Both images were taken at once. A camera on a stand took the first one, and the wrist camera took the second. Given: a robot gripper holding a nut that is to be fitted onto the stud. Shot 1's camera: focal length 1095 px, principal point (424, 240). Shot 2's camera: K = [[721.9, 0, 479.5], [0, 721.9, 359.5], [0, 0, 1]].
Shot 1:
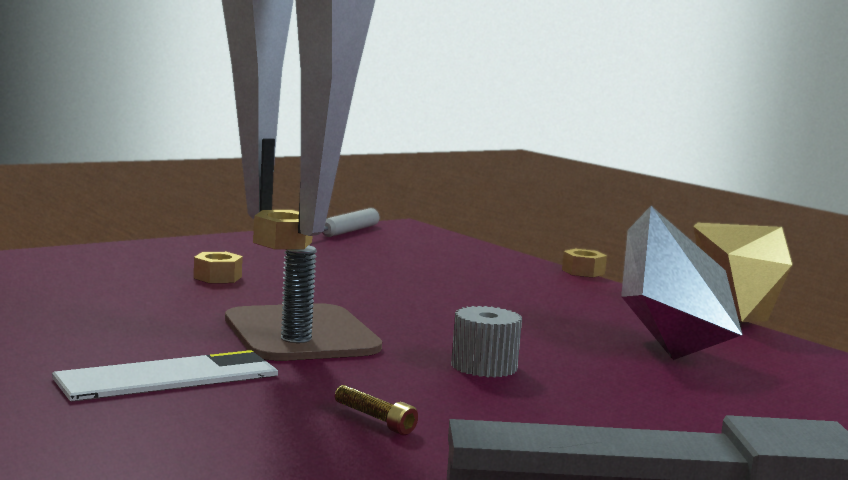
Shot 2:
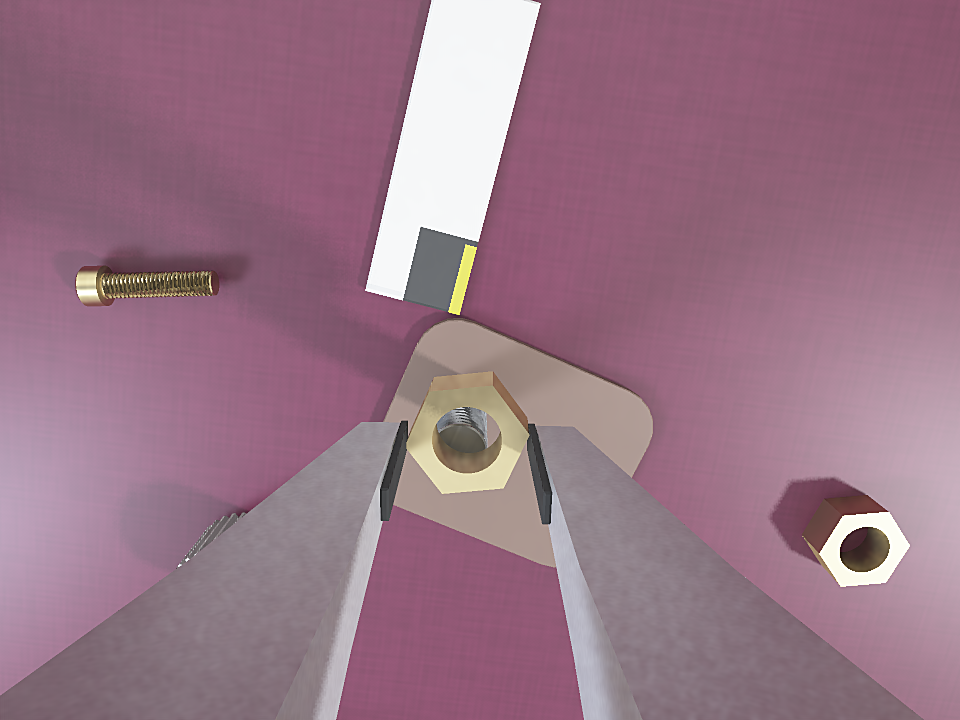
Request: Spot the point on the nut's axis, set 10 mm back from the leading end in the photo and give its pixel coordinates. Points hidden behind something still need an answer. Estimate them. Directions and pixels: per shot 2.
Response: (466, 440)
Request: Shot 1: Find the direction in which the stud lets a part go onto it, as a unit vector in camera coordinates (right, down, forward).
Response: [-0.07, 0.98, 0.20]
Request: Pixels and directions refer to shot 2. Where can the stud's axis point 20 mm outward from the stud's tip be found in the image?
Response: (455, 495)
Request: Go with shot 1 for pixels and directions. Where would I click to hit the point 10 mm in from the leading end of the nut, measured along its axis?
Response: (284, 216)
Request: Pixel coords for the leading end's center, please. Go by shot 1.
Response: (282, 243)
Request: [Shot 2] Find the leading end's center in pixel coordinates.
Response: (469, 422)
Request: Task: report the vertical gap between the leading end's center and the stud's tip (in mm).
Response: 2.0
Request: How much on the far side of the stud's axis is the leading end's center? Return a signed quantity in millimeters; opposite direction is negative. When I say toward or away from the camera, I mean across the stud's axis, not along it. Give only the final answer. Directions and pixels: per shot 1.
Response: -2.7
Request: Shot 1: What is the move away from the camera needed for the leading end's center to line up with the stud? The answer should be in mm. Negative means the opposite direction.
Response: 2.7
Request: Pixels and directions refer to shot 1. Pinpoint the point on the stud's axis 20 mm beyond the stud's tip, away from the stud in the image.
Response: (303, 194)
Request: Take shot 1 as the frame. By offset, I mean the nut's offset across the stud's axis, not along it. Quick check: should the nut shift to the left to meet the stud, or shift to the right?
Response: It should shift to the right.
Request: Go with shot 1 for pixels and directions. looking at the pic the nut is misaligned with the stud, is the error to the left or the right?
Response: to the left
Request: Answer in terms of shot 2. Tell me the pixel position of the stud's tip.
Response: (458, 452)
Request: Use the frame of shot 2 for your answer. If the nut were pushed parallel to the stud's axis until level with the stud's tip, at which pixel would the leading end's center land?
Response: (469, 419)
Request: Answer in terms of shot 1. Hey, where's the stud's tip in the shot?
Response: (300, 247)
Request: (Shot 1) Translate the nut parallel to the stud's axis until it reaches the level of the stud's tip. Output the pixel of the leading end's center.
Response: (282, 248)
